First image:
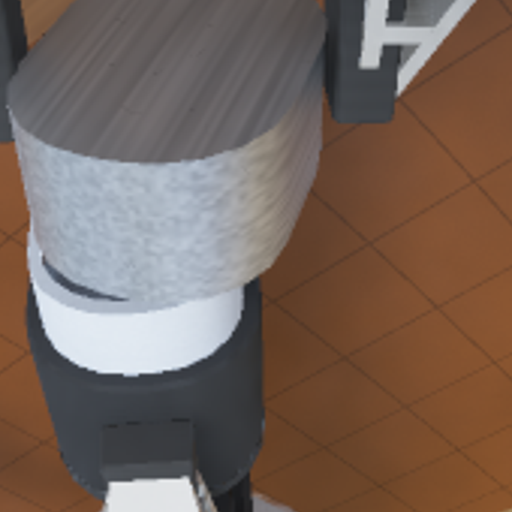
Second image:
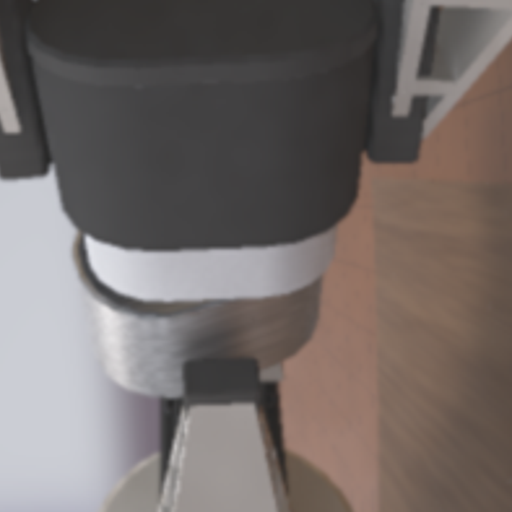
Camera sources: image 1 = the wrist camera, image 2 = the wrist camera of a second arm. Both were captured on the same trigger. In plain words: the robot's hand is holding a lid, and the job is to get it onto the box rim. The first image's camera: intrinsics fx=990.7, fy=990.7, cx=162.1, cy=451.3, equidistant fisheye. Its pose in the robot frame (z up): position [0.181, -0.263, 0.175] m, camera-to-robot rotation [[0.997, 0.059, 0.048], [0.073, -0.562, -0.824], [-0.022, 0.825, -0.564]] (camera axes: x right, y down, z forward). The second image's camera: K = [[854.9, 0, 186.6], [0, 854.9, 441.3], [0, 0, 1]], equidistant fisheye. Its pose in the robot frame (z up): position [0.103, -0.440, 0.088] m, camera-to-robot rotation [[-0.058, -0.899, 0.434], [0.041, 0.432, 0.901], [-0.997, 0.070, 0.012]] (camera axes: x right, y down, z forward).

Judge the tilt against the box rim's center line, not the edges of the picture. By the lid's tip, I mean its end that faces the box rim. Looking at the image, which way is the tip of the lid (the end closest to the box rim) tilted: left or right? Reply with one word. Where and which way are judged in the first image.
left

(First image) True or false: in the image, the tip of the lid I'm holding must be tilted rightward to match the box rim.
True

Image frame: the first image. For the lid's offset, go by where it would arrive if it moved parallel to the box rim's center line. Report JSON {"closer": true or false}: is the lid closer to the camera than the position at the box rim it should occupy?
{"closer": true}

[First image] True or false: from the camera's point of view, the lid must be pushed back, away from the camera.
True

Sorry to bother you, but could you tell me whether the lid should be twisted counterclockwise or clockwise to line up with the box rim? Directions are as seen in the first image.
Counterclockwise

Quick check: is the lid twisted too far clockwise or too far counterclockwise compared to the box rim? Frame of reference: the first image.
clockwise

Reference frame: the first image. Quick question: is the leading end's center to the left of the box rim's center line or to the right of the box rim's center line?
Right

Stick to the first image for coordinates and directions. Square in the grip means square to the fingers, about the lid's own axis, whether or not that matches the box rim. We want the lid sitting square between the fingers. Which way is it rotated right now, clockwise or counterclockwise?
Right now it's rotated clockwise, by 22°.

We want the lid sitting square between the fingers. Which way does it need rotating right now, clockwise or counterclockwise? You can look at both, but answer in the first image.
It needs rotating counterclockwise, by 22°.
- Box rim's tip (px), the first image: [133, 208]
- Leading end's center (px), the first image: [180, 183]
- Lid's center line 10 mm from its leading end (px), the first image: [176, 114]
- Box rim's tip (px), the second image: [211, 236]
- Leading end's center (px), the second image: [199, 234]
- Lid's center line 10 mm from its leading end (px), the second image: [201, 279]
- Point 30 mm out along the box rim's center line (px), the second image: [217, 369]
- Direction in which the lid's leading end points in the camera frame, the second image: [-0.05, -0.55, -0.84]
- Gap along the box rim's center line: 5.0 mm
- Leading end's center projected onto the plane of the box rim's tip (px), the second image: [197, 209]
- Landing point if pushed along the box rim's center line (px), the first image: [183, 214]
